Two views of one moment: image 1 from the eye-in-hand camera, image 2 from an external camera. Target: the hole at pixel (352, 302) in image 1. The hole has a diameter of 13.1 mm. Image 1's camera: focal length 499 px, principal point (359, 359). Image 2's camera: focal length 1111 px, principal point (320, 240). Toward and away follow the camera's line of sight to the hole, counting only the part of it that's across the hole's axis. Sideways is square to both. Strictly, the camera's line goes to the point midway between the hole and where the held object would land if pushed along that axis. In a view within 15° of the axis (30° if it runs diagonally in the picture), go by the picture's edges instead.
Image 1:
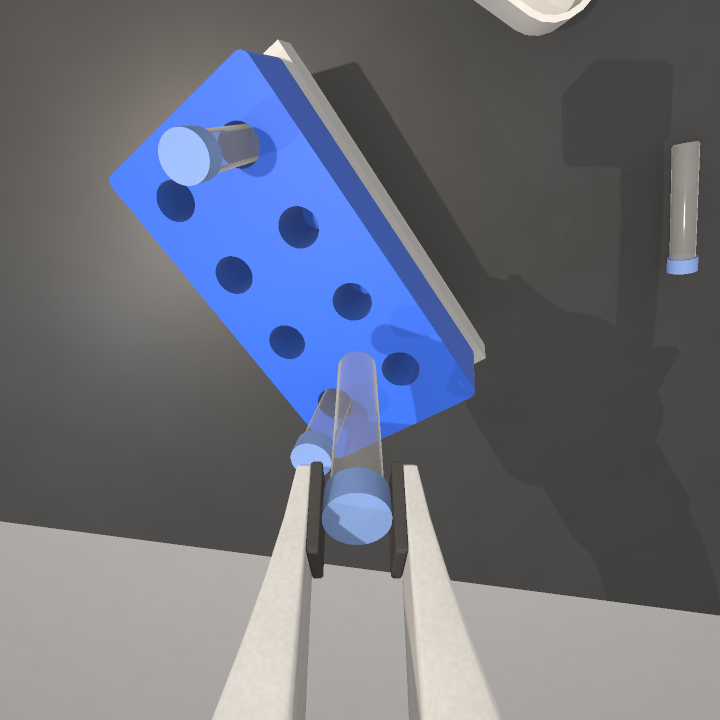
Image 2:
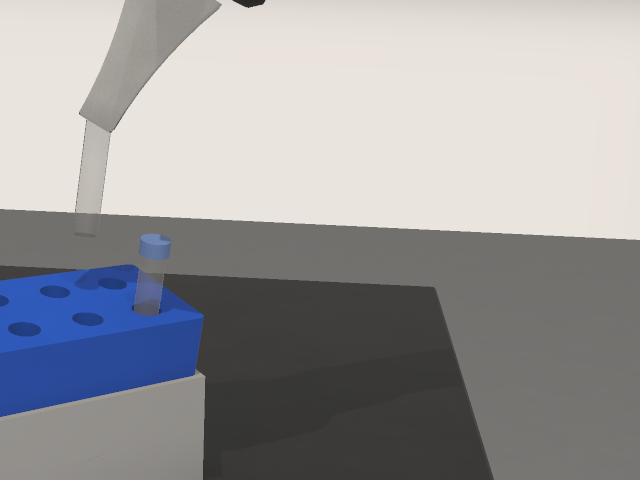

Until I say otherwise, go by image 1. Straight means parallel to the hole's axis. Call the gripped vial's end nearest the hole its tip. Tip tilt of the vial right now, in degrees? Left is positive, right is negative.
+10°

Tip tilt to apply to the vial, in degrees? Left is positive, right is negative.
-10°

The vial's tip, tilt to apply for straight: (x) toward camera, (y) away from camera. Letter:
x

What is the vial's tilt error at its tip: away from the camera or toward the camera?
The tip is off by 4° away from the camera.

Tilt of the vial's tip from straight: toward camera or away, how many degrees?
Away, 4°

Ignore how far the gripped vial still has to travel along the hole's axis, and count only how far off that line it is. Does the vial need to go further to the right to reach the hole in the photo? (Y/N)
N

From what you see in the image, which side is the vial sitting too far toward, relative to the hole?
The right

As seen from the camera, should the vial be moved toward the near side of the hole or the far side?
near

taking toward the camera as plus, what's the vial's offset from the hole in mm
-6.1 mm
